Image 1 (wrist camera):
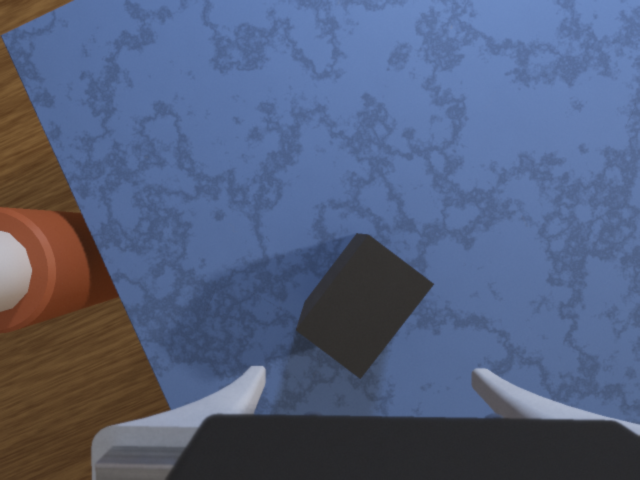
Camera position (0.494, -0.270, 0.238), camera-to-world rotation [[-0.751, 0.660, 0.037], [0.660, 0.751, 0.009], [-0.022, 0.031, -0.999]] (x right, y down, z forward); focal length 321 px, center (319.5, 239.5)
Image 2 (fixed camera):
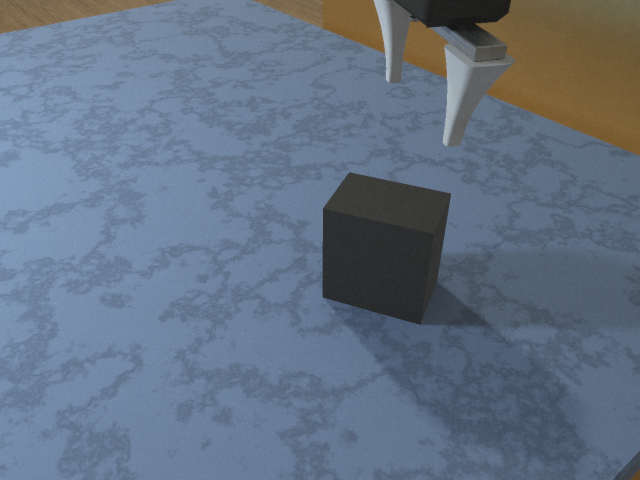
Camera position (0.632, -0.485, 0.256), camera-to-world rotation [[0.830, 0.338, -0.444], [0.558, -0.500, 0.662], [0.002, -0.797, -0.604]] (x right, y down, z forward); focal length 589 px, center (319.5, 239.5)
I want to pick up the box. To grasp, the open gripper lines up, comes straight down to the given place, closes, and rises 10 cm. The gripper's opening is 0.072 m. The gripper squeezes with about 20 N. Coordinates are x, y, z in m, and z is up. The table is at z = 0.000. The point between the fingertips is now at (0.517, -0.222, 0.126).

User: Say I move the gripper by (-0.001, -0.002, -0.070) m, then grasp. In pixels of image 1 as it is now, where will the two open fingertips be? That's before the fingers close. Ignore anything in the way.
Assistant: (288, 315) and (415, 317)

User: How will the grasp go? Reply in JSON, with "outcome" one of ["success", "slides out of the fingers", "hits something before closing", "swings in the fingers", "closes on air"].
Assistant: {"outcome": "success"}
